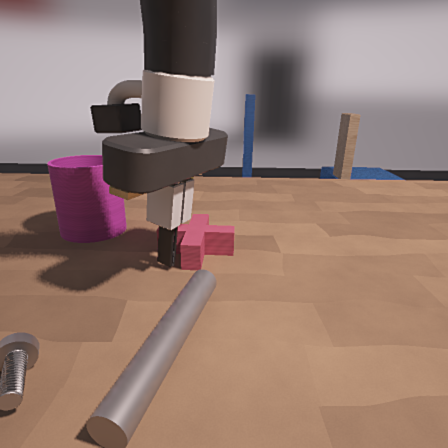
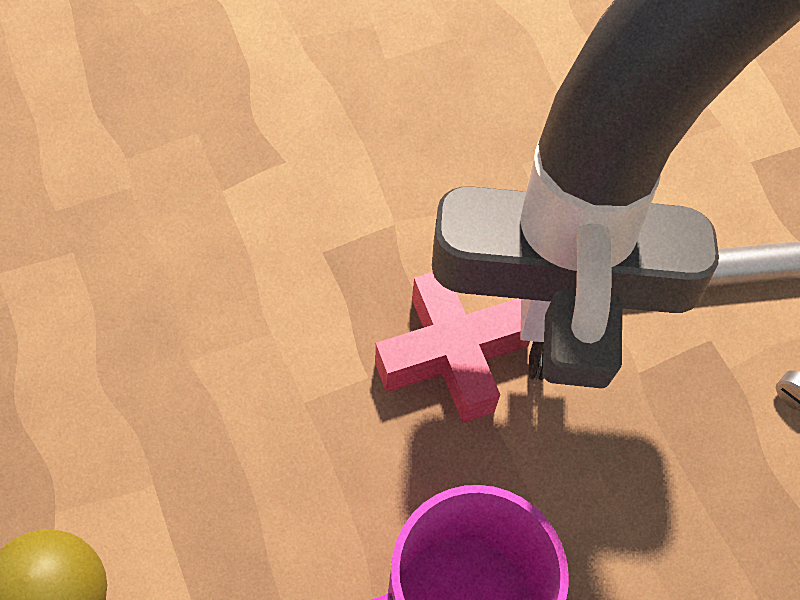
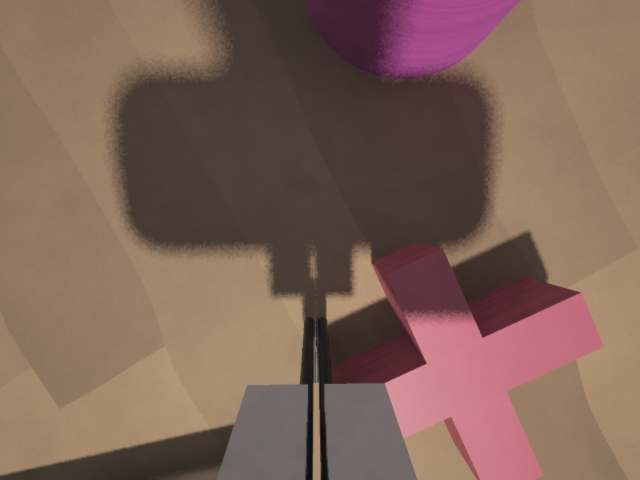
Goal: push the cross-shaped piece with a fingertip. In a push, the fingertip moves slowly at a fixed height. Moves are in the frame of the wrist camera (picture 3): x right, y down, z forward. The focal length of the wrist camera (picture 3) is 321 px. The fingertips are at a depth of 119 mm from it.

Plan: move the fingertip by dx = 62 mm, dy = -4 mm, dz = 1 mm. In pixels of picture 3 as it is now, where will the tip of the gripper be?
(481, 325)

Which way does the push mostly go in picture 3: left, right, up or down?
right

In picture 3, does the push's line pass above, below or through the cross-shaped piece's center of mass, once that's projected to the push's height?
Above it

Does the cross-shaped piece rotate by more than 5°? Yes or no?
Yes
